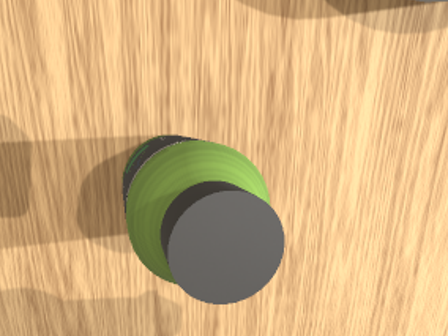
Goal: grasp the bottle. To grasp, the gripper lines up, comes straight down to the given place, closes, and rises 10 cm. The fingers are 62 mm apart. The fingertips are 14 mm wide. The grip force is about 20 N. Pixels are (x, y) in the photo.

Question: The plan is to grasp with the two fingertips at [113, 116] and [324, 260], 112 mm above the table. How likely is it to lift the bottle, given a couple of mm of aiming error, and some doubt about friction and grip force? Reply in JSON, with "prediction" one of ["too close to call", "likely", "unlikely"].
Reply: {"prediction": "too close to call"}
